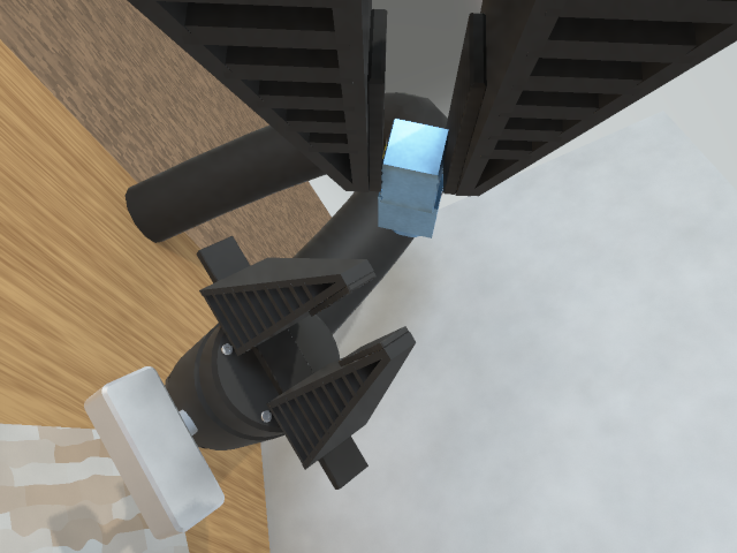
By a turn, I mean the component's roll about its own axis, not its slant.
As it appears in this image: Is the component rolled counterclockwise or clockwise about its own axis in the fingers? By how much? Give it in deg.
11° clockwise
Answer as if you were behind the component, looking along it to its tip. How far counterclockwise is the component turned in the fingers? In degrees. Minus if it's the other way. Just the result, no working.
-11
